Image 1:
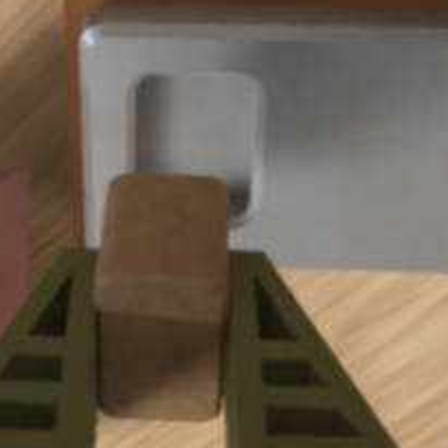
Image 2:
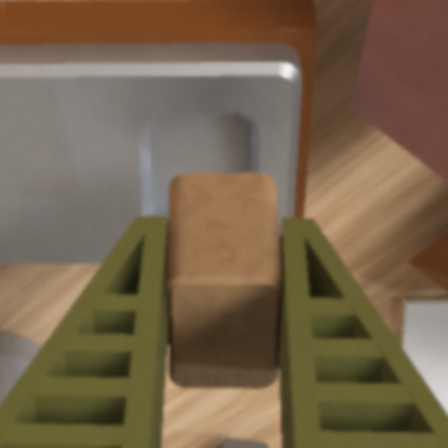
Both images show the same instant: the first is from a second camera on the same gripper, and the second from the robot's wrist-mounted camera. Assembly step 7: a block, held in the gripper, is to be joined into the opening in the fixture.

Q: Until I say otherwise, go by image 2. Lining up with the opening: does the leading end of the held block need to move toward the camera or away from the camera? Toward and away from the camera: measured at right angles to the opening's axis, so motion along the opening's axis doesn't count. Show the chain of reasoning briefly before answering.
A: Image 2: leading end at (221, 227), opening at (199, 180)
Image 1: leading end at (166, 244), opening at (194, 154)
Let g be the gap along the axis, d the offset away from image 2's camera, and s the offset to the right in image 2
s ≈ 3.4 mm
In image 2 it looks 7.2 mm out along the axis: 0.62 g + 0.79 d - 0.01 s = 7.2
In image 1 it looks 11.9 mm out along the axis: 0.57 g - 0.82 d = 11.9
Solving: g = 16.0 mm, d = -3.4 mm
So: away
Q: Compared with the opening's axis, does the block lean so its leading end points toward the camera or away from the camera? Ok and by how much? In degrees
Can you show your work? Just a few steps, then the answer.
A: If it were straight, the block would be seen about 41° from end-on
It's seen about 43° from end-on
Its rear end leans 43 - 41 = 2° away from the camera, so its leading end points toward the camera
So: toward, 2 degrees
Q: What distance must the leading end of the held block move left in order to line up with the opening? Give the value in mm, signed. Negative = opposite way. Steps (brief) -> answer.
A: Leading end at (221, 227), opening at (199, 180)
Gap along the axis ≈ 15.9 mm
Pushed straight in, it lands at (220, 163)
Its miss has a component of 21.0 px right
Scale that way ≈ 6.19 px/mm
Offset = 21.0 / 6.19 = 3.4 mm
So: 3.4
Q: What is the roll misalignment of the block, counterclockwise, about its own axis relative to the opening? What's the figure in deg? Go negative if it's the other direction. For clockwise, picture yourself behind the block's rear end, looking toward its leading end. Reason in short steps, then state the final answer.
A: Across its leading end, its midline runs from (175, 228) to (267, 227)
Matched to the opening, that would run from (175, 228) to (267, 227)
So it's rolled about 0°
So: 0
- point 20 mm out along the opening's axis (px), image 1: (192, 244)
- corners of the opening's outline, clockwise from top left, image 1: (134, 78), (259, 81), (249, 224), (135, 221)
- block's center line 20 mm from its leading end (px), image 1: (160, 343)
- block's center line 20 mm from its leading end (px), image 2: (224, 327)
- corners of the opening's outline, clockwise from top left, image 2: (146, 119), (252, 118), (248, 236), (150, 236)
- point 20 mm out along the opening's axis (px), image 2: (199, 262)
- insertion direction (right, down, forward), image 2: [0.03, -0.64, 0.77]
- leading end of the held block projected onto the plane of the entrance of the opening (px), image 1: (169, 173)
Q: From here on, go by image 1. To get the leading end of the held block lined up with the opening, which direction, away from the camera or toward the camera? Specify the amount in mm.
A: toward, 3.4 mm
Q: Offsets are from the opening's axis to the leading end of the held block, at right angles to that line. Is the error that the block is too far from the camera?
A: Yes
